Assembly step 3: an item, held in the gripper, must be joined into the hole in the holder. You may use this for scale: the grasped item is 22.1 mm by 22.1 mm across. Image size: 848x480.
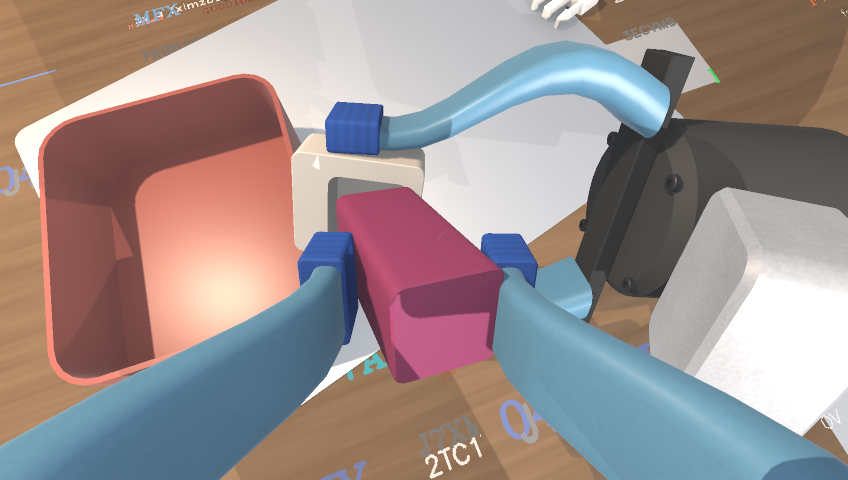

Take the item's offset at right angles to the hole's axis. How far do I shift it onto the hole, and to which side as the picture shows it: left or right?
3.7 mm to the left
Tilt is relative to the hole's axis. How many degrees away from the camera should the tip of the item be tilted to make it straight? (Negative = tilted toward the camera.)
-11°
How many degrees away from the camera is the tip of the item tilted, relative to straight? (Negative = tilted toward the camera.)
11°
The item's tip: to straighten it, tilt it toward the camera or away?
Toward, by 11°.
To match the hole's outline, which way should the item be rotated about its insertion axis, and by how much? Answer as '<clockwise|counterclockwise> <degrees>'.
clockwise 7
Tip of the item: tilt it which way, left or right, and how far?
20° to the right
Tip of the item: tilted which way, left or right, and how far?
20° to the left
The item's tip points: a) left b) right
a
